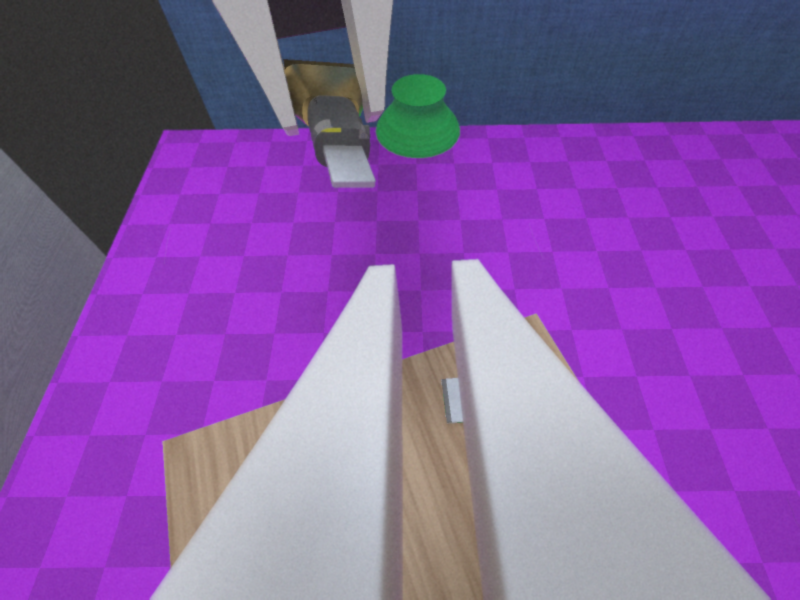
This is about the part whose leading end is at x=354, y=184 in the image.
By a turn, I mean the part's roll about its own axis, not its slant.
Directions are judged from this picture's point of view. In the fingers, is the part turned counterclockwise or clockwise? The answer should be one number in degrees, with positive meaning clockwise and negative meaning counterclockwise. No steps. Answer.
12
